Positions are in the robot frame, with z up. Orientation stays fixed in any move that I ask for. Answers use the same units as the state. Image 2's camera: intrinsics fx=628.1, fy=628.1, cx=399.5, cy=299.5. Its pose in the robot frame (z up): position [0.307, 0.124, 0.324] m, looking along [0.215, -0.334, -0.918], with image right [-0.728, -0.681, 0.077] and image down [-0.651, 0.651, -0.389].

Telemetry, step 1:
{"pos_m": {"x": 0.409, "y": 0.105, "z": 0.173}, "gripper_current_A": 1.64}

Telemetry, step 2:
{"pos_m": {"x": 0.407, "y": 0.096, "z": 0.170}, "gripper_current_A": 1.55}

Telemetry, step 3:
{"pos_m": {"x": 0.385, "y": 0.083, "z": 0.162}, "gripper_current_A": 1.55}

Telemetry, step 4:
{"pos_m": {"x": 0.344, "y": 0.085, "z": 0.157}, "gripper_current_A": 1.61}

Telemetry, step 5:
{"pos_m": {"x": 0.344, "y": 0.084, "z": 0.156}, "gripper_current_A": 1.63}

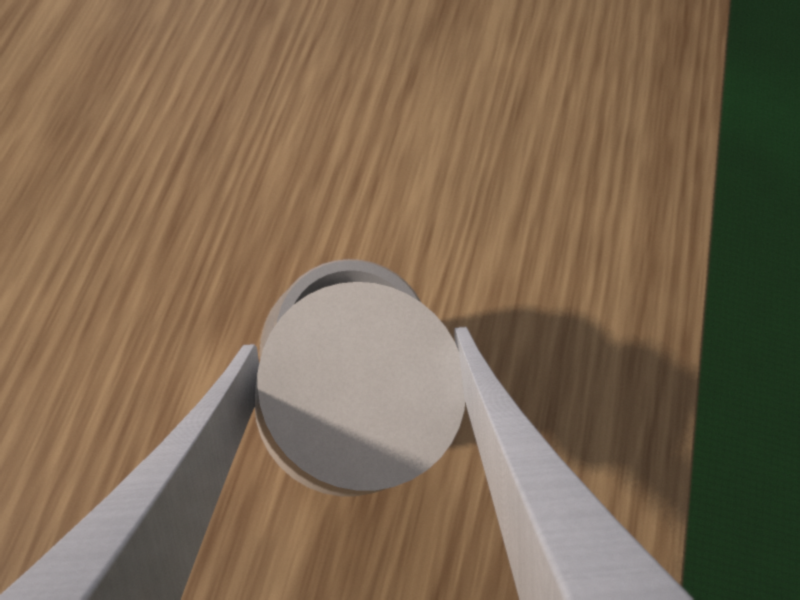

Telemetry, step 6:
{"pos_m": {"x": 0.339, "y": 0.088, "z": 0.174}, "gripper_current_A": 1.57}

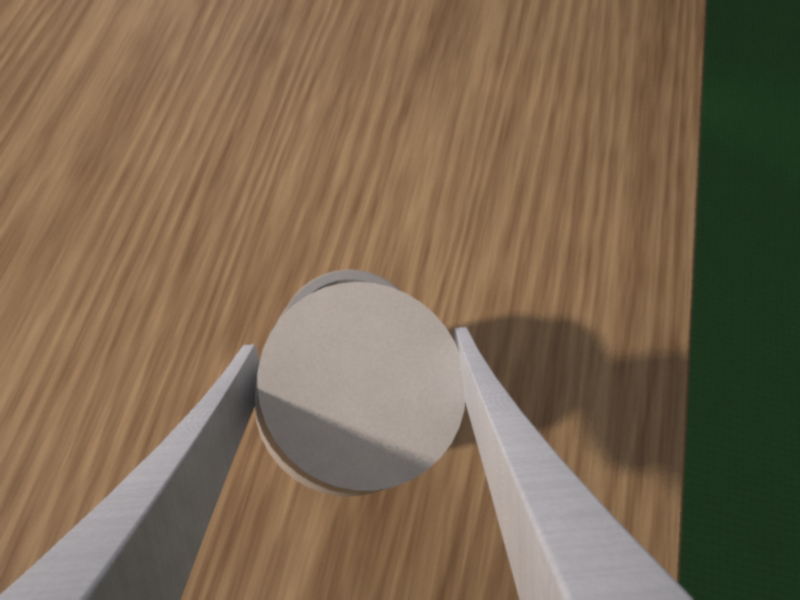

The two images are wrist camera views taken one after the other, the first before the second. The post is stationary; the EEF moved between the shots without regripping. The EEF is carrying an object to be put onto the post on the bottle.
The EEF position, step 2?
{"x": 0.407, "y": 0.096, "z": 0.170}
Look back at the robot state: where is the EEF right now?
{"x": 0.339, "y": 0.088, "z": 0.174}
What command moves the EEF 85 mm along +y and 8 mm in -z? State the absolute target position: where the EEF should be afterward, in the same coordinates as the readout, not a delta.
{"x": 0.339, "y": 0.173, "z": 0.166}
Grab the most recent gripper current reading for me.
1.57 A
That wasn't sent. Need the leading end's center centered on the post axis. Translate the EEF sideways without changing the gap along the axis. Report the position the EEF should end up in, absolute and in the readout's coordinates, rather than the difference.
{"x": 0.357, "y": 0.069, "z": 0.174}
